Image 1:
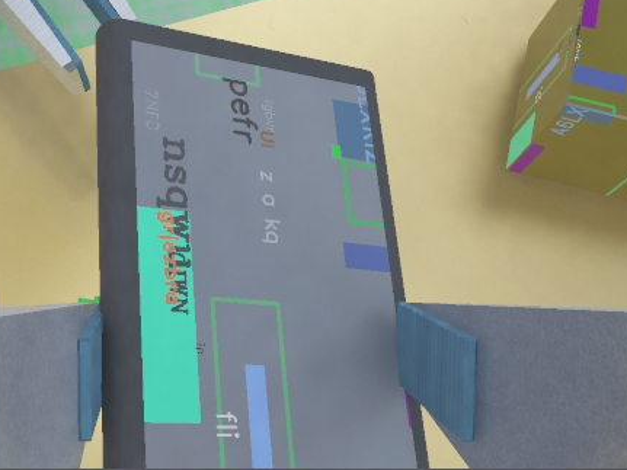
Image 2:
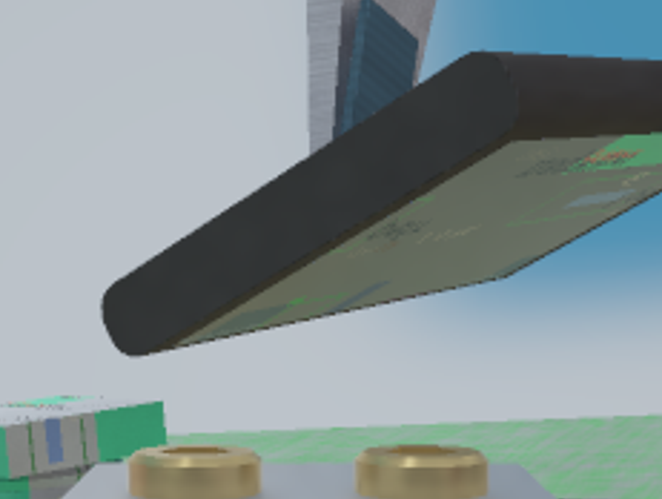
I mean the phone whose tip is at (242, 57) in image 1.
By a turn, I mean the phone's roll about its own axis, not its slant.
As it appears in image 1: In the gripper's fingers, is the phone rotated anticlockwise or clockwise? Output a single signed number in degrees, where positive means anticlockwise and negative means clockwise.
-23
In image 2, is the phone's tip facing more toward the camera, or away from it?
Toward
